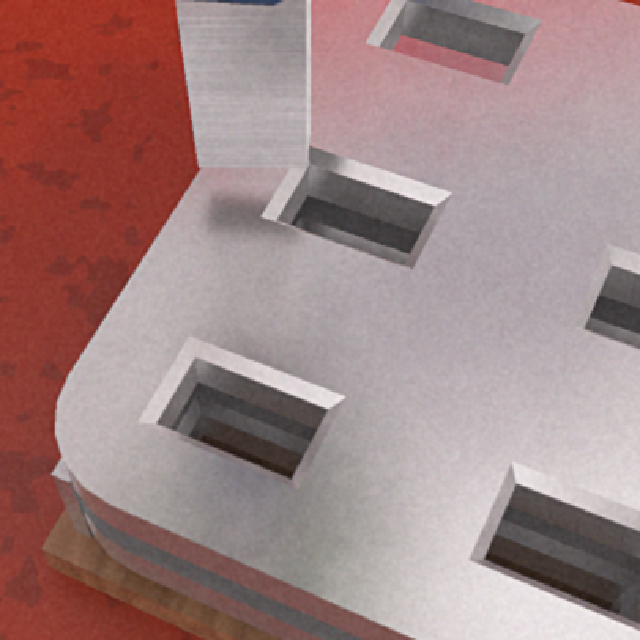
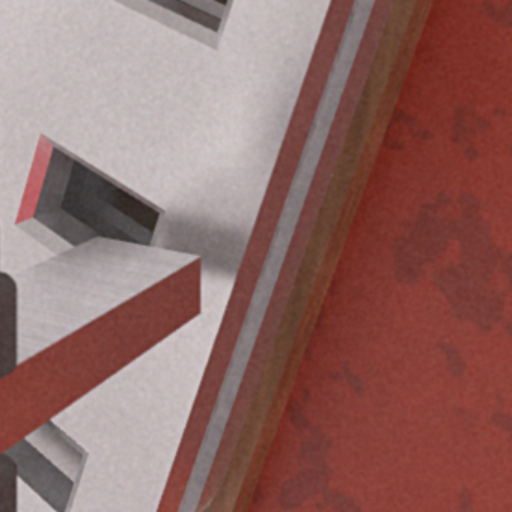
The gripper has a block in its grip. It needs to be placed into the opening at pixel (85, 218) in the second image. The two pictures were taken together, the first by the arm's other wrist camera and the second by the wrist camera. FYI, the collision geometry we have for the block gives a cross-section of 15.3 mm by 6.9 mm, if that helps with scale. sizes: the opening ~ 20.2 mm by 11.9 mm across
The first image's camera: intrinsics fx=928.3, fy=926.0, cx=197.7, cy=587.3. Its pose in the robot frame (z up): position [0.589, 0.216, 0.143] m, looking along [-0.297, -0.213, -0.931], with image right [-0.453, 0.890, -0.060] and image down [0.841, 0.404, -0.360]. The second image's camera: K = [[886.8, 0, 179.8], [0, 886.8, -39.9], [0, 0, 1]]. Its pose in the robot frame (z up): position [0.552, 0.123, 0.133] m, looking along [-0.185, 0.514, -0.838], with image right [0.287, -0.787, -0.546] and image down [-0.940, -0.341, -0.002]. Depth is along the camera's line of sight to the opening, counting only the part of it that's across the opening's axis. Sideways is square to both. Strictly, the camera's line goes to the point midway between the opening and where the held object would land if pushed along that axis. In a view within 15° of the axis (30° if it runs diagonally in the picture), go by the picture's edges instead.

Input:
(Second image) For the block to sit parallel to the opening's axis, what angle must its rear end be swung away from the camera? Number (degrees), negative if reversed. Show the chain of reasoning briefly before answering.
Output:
Tip at [147, 273]
20 mm back along its center line: [46, 330]
If it were straight, that would be at [39, 328]
The difference has a component of 6.2 px toward the camera
At about 6.75 px/mm, that's 6.2 / 6.75 = 0.9 mm
Its rear end leans asin(0.9 / 20) = 3° that way, so its tip points away from the camera
So: 3

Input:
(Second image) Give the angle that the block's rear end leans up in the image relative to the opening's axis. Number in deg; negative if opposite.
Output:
-1

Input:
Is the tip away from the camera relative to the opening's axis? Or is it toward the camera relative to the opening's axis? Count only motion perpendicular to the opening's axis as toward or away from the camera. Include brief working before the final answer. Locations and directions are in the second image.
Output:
The second image: tip at [147, 273], opening at [85, 218]
The first image: tip at [254, 149], opening at [356, 204]
Let g be the gap along the axis, d the offset away from the second image's camera, and s the offset downward in the second image
s ≈ 9.7 mm
In the second image it looks -5.1 mm out along the axis: 0.67 g + 0.74 d - 0.04 s = -5.1
In the first image it looks -15.3 mm across the axis (right is positive): 0.87 d - 0.5 s = -15.3
Solving: g = 6.2 mm, d = -12.0 mm
So: toward

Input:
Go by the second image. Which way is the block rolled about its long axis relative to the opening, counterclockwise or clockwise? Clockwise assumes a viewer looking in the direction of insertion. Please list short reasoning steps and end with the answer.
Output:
Across its tip, its midline runs from [147, 301] to [147, 246]
Matched to the opening, that would run from [139, 297] to [155, 249]
So it's rolled about 20° counterclockwise
So: counterclockwise
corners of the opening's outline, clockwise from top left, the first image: [310, 155], [437, 197], [405, 257], [276, 212]
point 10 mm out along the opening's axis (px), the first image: [363, 150]
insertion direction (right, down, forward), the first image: [0.06, 0.36, 0.93]
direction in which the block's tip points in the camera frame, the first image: [0.11, 0.36, 0.93]
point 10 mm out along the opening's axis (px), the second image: [37, 236]
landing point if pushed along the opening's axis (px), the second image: [175, 259]
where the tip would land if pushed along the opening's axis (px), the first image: [254, 184]
